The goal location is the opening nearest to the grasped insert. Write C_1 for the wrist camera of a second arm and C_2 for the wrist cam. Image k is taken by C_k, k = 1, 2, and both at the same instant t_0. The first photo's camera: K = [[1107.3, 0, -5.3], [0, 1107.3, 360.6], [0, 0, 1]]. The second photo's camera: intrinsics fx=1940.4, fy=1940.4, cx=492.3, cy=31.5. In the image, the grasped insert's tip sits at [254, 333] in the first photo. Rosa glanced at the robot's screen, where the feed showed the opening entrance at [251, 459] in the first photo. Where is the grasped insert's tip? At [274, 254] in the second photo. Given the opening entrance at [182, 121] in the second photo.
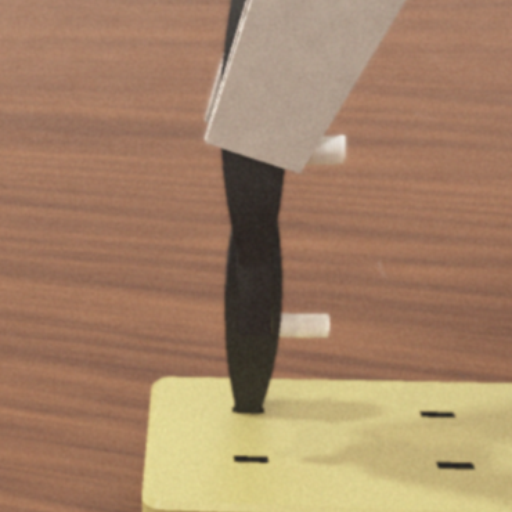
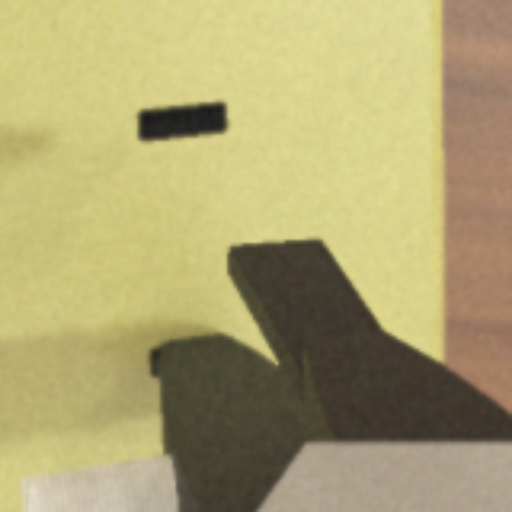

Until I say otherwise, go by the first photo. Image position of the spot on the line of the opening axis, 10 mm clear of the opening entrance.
[253, 403]

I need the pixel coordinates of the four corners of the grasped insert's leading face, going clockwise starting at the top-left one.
[238, 331], [271, 331], [271, 335], [238, 335]

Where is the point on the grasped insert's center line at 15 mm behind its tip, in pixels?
[254, 234]

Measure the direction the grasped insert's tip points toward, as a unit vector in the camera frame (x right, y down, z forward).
[0.09, 0.92, 0.38]

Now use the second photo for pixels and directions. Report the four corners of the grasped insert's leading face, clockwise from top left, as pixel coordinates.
[227, 244], [321, 237], [319, 264], [225, 271]

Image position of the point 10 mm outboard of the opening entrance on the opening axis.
[218, 176]

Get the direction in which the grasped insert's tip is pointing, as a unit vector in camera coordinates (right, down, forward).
[-0.37, -0.34, 0.87]

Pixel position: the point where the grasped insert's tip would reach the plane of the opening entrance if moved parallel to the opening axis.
[186, 121]

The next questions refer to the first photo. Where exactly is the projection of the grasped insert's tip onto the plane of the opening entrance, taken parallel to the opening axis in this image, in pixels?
[249, 459]

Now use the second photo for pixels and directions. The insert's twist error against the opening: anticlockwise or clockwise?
The twist error is clockwise.

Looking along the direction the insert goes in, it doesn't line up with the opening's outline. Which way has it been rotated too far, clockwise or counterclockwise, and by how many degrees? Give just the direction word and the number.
clockwise 4

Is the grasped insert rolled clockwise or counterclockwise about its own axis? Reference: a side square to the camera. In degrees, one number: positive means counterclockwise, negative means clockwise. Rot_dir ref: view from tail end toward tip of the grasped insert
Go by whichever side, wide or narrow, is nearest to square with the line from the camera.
-32

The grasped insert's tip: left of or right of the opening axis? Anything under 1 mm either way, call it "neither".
neither

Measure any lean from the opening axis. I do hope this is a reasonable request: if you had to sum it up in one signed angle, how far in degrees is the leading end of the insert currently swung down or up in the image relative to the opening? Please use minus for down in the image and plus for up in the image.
+5°

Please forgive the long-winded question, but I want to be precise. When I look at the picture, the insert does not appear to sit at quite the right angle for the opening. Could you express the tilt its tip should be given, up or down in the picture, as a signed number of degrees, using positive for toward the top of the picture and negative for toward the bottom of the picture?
-5°

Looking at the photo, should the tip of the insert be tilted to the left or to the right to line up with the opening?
To the right.

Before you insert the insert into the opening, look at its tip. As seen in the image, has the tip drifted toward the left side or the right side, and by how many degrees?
The left side, 2 degrees

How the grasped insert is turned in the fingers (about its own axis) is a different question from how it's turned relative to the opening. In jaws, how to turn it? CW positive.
-4°

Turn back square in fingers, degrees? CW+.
-4°

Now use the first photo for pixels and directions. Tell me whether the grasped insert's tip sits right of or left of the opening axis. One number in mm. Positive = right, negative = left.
-0.2
